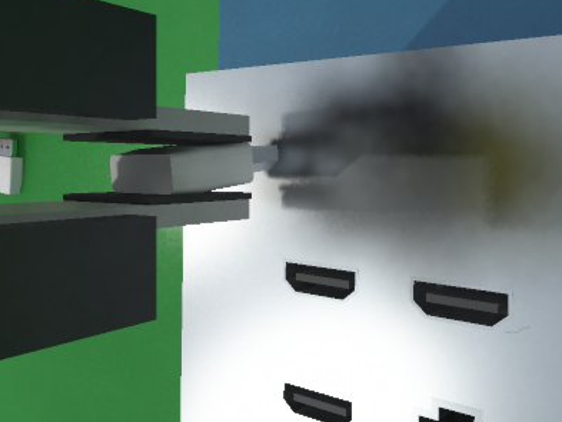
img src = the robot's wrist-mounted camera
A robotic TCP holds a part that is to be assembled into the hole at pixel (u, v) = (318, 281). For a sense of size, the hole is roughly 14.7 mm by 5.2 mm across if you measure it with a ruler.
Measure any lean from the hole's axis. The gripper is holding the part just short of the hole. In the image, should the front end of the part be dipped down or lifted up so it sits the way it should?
down

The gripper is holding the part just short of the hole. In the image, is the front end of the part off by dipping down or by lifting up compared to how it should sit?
up

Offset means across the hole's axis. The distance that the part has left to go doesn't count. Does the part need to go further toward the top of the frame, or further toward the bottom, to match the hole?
Further toward the bottom

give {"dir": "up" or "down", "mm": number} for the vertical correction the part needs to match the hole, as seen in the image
{"dir": "down", "mm": 24}

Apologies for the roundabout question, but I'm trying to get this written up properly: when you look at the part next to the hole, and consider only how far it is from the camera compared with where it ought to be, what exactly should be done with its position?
Move it closer to the camera

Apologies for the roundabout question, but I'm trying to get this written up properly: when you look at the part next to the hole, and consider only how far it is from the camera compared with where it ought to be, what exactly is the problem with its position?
It's too far from the camera
